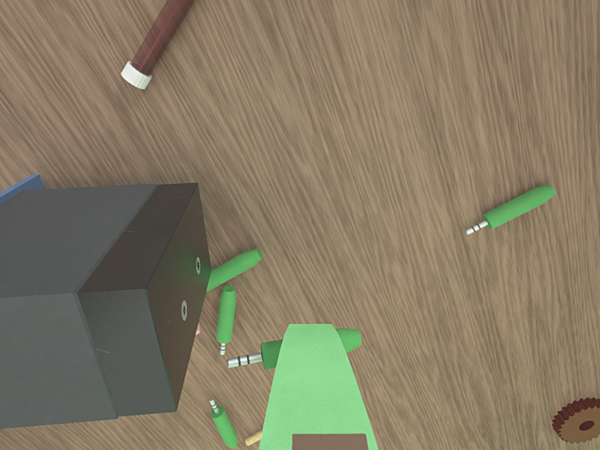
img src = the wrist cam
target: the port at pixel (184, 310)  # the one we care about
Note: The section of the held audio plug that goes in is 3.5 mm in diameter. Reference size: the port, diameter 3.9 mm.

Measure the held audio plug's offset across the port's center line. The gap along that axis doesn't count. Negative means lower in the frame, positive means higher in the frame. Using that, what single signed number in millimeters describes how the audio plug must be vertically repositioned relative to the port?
+21.4 mm

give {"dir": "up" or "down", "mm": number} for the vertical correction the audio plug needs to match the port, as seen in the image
{"dir": "up", "mm": 21.4}

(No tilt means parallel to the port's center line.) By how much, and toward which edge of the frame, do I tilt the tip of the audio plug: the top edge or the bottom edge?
6° toward the top edge

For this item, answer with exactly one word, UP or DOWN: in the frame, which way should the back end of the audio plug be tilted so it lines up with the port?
DOWN

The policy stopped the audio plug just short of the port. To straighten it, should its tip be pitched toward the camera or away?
Its tip should be pitched away from the camera.

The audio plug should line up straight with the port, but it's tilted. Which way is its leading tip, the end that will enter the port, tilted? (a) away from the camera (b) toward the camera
b

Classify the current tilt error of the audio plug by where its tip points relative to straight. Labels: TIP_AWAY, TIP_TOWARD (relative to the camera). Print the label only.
TIP_TOWARD
